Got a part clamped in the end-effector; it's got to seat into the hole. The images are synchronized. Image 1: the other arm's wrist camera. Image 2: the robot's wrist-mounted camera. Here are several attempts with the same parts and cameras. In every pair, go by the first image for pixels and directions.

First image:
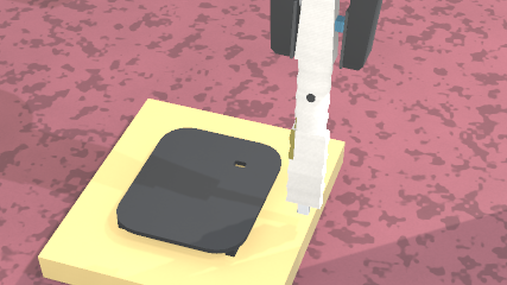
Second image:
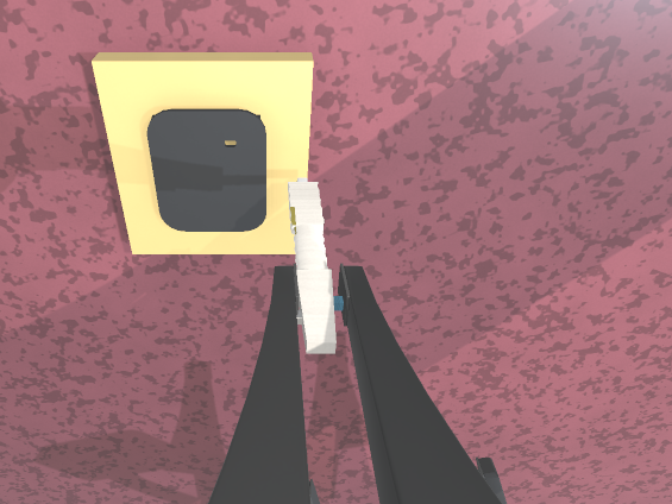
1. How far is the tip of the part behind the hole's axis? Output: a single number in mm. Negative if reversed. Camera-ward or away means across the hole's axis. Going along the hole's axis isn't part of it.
-22.2

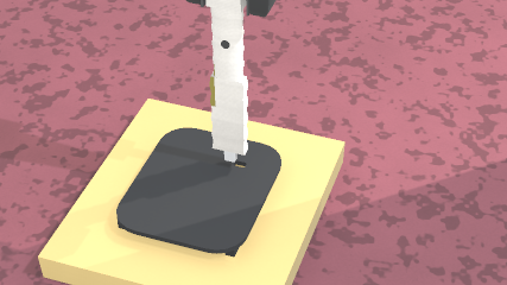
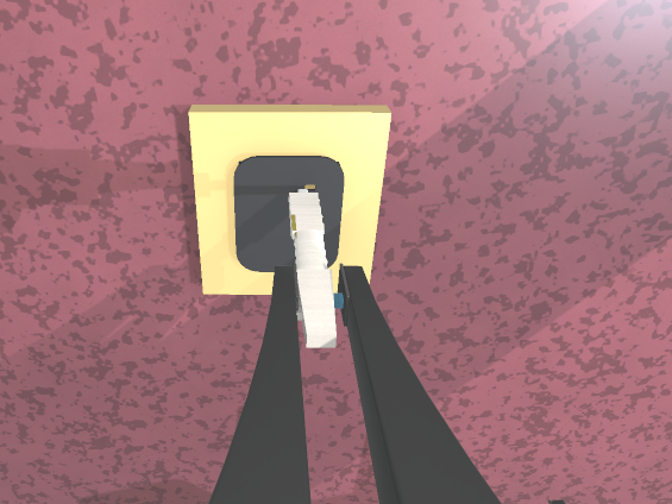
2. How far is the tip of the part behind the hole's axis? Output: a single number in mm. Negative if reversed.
0.3

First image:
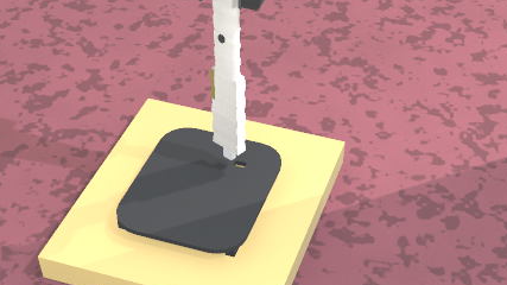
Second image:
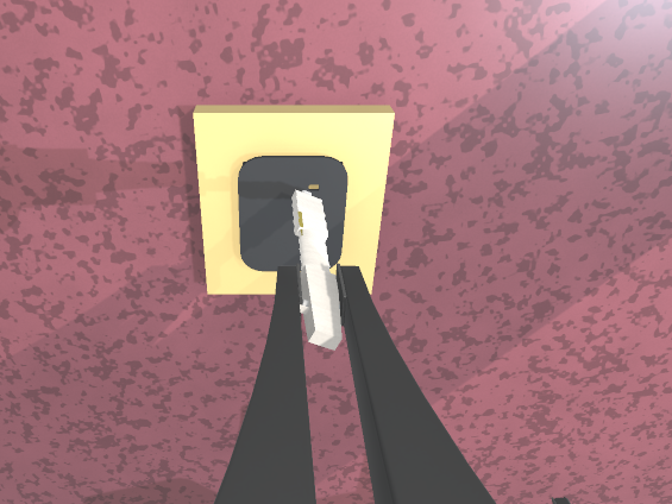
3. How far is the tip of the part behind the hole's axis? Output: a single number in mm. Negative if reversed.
0.2

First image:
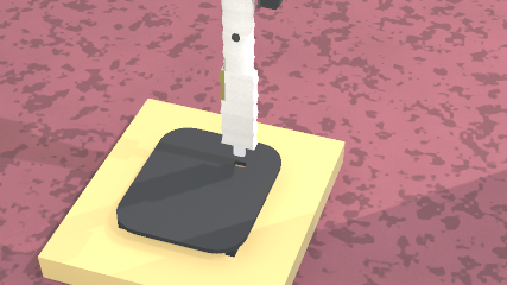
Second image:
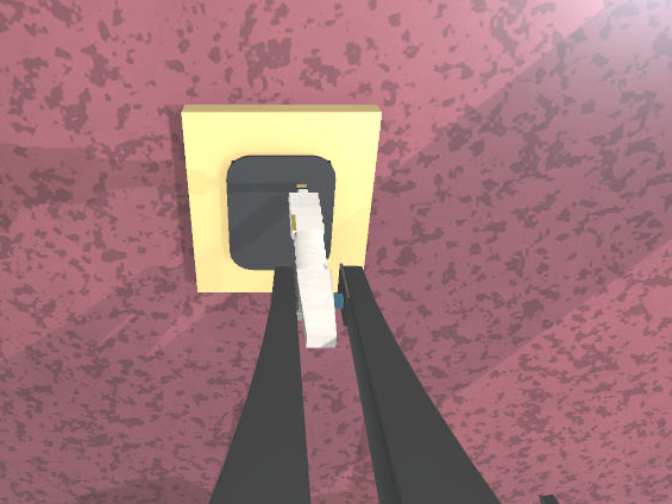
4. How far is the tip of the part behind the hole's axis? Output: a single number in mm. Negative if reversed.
0.0

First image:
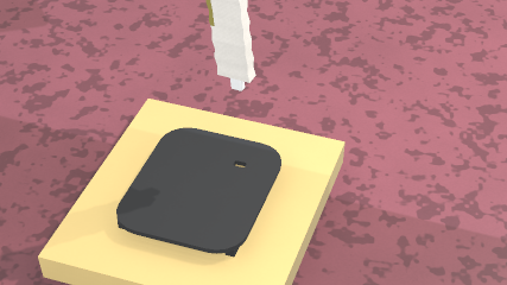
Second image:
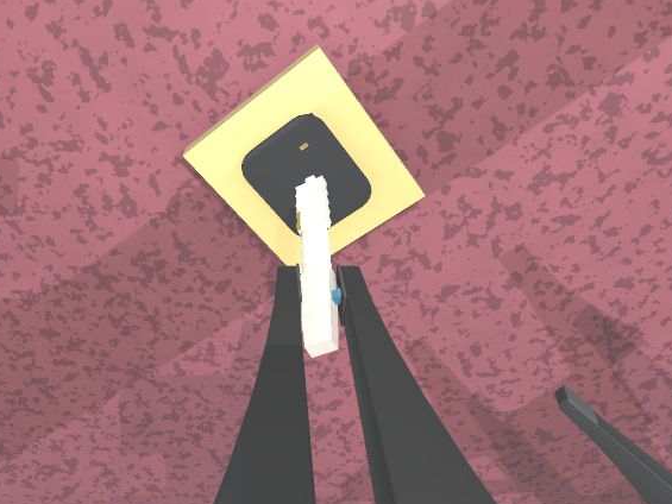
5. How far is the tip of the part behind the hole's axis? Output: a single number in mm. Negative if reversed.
-1.0
